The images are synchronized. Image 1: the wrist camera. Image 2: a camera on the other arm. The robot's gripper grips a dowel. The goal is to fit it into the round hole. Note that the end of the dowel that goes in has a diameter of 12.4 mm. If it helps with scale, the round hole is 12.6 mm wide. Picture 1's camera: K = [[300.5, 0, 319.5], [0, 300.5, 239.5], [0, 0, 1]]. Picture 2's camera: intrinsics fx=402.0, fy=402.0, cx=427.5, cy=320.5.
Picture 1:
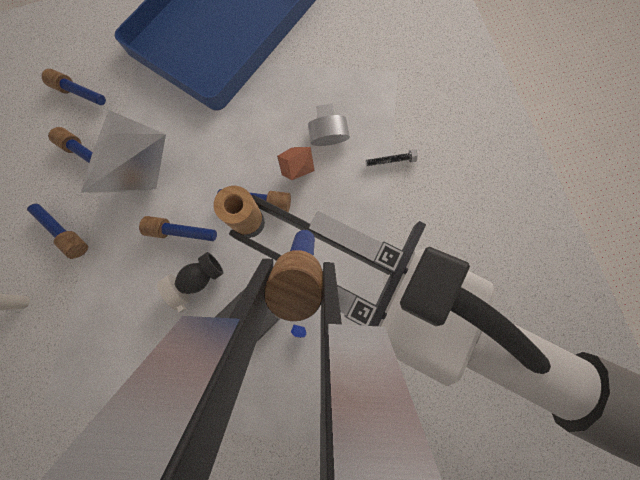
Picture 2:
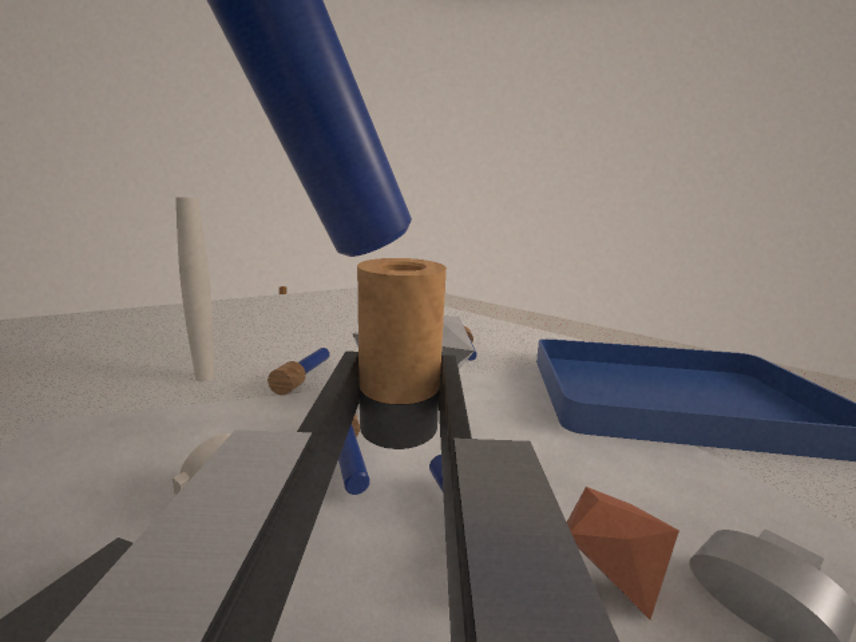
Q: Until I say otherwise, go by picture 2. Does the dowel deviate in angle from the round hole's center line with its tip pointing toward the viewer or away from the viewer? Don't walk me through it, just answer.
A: away
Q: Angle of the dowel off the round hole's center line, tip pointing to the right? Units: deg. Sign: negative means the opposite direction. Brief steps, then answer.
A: Tip at (376, 240)
20 mm back along its center line: (312, 101)
If it were straight, that would be at (376, 92)
The difference has a component of 62.4 px to the left
At about 7.61 px/mm, that's 62.4 / 7.61 = 8.2 mm
Its back end leans asin(8.2 / 20) = 24° that way, so its tip points to the right
Answer: 24
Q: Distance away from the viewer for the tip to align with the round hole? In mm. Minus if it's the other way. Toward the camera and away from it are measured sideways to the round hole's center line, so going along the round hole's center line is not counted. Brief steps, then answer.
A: Picture 2: tip at (376, 240), round hole at (402, 265)
Picture 1: tip at (304, 239), round hole at (233, 204)
Let g be the gap along the axis, d the offset away from picture 2's camera, and s the offset to the right in picture 2
s ≈ -5.1 mm
In picture 2 it looks 3.7 mm out along the axis: 0.98 g + 0.19 d = 3.7
In picture 1 it looks -41.6 mm out along the axis: 0.36 g + 0.84 d + 0.4 s = -41.6
Solving: g = 14.1 mm, d = -53.1 mm
Answer: 53.1
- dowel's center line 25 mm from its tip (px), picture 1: (302, 252)
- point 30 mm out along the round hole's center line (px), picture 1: (220, 188)
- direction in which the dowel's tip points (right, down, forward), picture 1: [0.00, -0.27, 0.96]
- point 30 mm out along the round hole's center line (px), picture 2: (404, 154)
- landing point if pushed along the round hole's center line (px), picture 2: (376, 328)
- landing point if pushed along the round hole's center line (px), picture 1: (304, 243)
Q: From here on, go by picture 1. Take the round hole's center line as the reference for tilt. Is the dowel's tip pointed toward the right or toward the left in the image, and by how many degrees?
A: Toward the right, 2°
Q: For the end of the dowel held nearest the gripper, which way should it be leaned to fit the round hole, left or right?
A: right
